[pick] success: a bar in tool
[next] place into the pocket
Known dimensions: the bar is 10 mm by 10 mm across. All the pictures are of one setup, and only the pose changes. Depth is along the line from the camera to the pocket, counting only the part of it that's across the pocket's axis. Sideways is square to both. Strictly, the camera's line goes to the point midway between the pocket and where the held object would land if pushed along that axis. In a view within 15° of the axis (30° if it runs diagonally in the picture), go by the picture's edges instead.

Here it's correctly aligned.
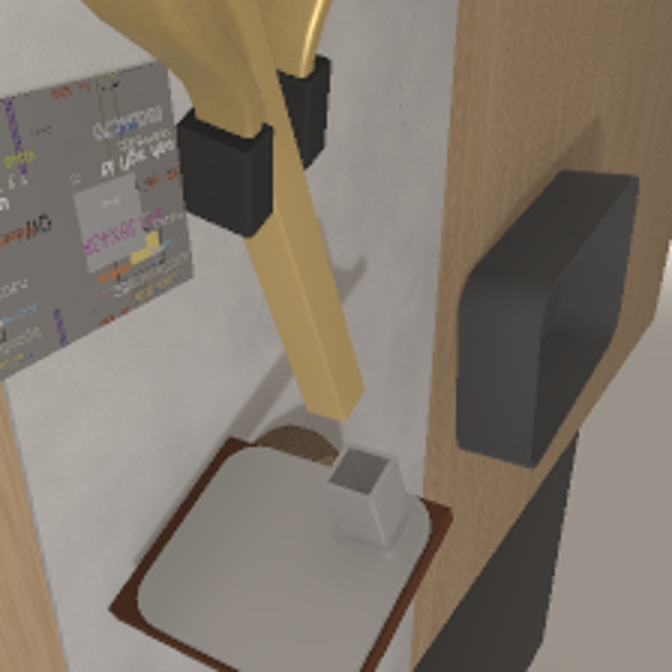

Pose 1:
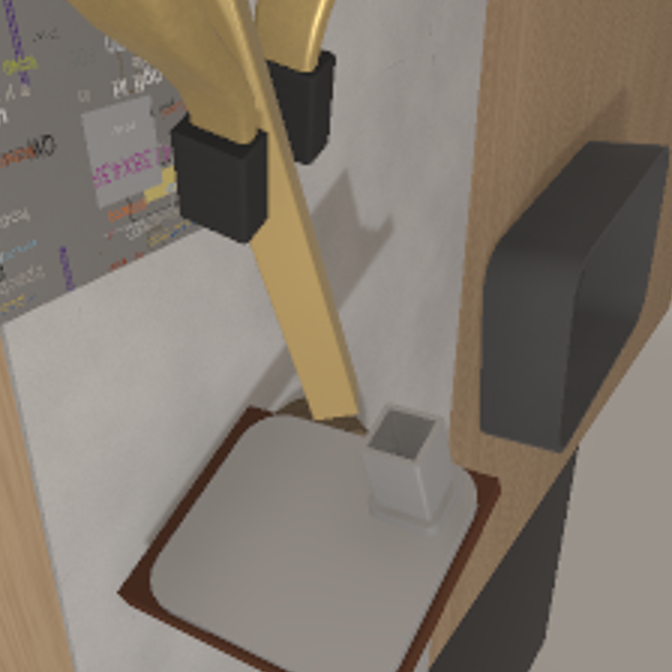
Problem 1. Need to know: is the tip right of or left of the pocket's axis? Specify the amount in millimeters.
left, 11.7 mm
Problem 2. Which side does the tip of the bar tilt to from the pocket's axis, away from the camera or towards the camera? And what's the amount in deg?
0°
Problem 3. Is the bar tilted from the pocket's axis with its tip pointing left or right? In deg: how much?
0°
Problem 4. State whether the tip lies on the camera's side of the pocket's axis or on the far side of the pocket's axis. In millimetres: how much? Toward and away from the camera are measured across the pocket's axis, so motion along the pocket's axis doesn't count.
far side, 8.4 mm
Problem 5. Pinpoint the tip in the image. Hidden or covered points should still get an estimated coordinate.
[335, 400]

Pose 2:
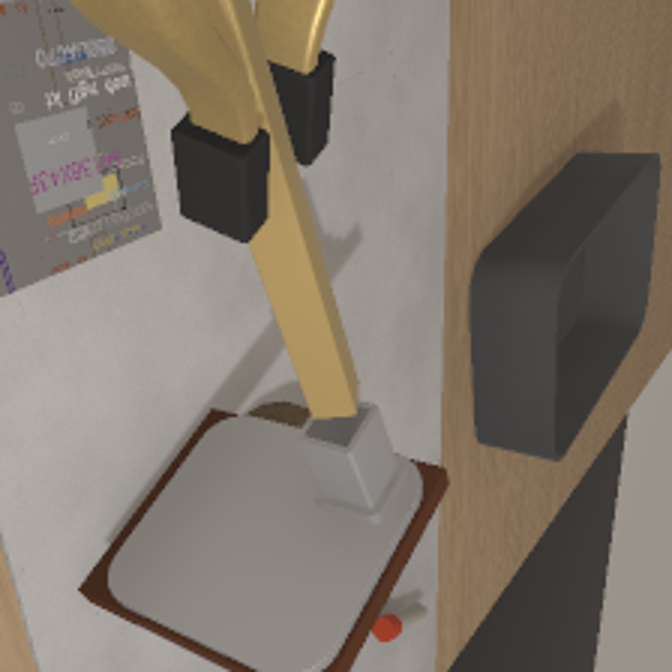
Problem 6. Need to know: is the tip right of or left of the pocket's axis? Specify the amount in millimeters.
right, 1.6 mm
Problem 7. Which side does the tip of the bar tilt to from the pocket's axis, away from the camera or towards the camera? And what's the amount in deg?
away, 3°
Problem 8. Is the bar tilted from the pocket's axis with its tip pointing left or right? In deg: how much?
left, 2°
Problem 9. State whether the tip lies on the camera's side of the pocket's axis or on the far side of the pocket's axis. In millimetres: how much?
far side, 2.0 mm
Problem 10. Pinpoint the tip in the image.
[335, 400]

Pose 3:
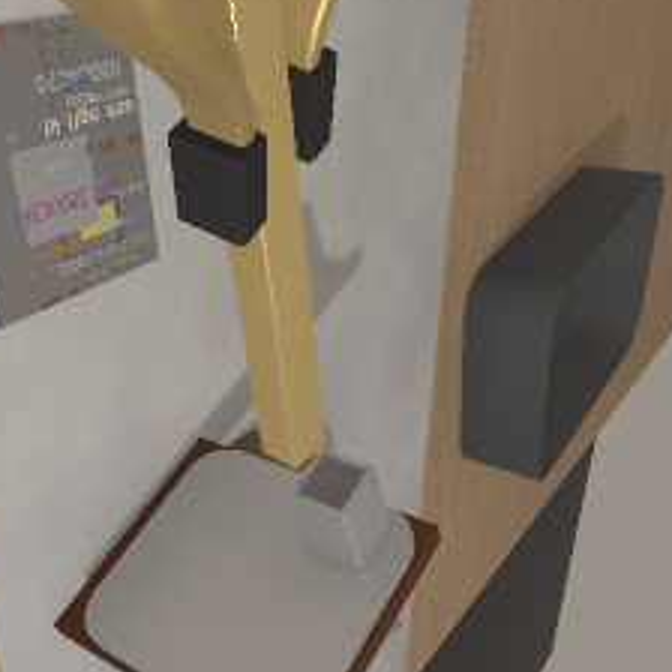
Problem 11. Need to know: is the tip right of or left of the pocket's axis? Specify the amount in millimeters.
left, 4.9 mm
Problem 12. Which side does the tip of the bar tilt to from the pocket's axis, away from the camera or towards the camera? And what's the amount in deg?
towards, 8°
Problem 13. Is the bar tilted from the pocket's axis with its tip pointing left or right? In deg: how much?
left, 10°
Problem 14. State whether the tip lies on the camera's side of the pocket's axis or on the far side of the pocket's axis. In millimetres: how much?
far side, 5.0 mm
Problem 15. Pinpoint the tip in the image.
[294, 447]

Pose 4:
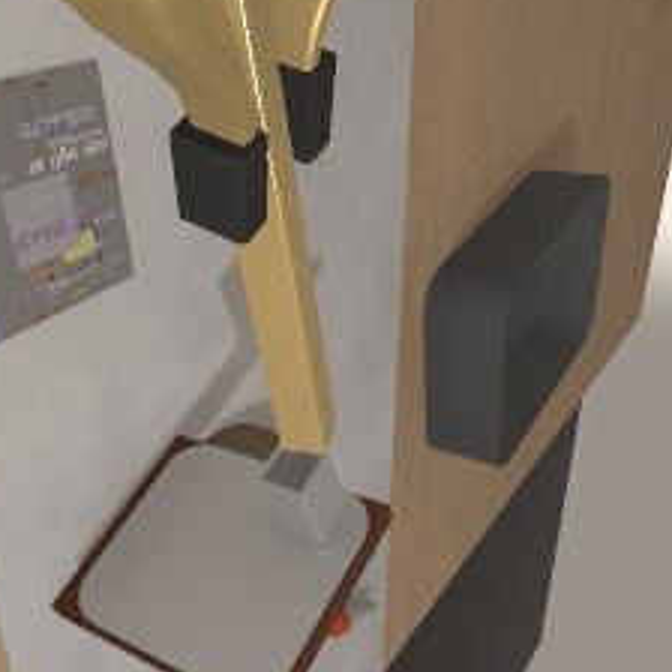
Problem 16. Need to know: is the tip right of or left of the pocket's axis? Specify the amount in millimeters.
right, 6.5 mm
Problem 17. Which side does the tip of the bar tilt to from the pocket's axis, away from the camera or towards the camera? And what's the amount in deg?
towards, 7°
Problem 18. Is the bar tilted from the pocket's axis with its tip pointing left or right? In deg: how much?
left, 8°
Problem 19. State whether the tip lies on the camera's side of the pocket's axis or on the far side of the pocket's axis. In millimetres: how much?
camera's side, 12.7 mm
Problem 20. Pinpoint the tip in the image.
[309, 435]

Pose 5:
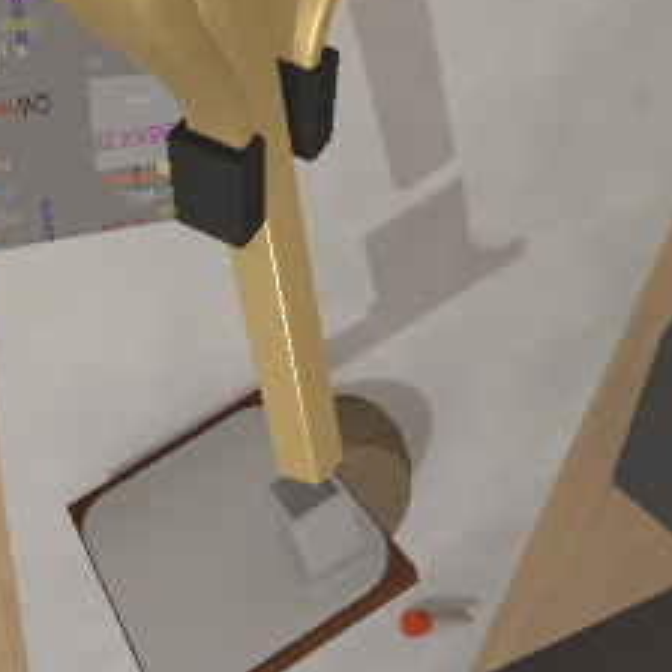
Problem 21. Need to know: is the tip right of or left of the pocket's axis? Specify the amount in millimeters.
right, 3.3 mm
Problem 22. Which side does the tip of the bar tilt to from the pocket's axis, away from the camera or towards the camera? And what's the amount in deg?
towards, 16°
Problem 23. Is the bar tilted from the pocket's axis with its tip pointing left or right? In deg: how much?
left, 9°
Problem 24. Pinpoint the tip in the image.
[310, 465]

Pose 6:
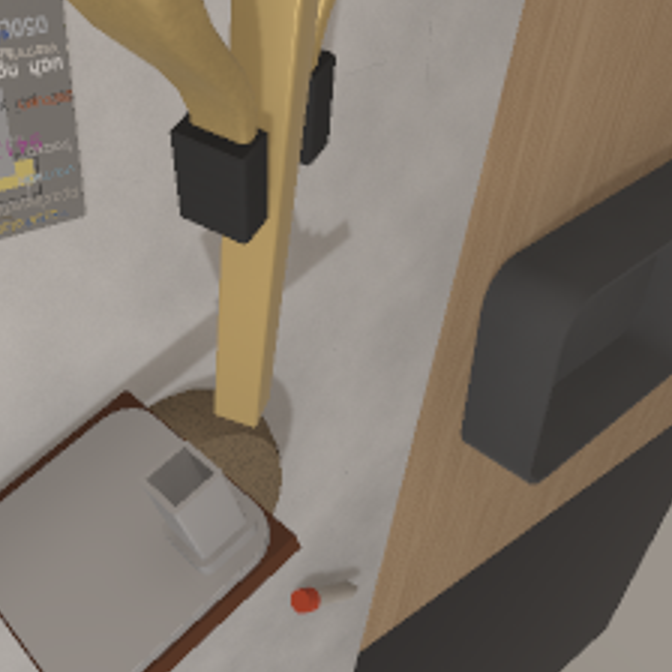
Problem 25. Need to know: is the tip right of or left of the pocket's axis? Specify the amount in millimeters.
right, 19.6 mm
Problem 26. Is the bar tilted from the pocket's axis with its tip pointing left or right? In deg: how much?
left, 17°
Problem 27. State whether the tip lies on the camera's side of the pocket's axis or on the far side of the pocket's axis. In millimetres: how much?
far side, 7.1 mm
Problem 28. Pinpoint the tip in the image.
[242, 404]

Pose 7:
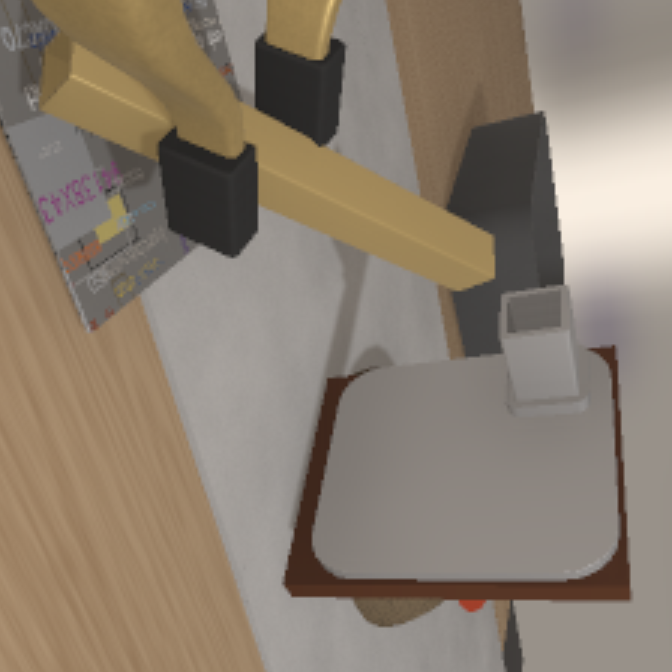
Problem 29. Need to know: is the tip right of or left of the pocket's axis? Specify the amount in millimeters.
left, 9.8 mm
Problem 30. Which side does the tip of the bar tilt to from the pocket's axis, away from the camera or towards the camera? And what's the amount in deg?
away, 21°
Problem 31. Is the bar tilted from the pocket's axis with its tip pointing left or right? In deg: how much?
right, 28°
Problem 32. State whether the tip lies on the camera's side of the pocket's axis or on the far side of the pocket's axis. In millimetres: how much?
far side, 4.2 mm
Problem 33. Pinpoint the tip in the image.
[474, 263]
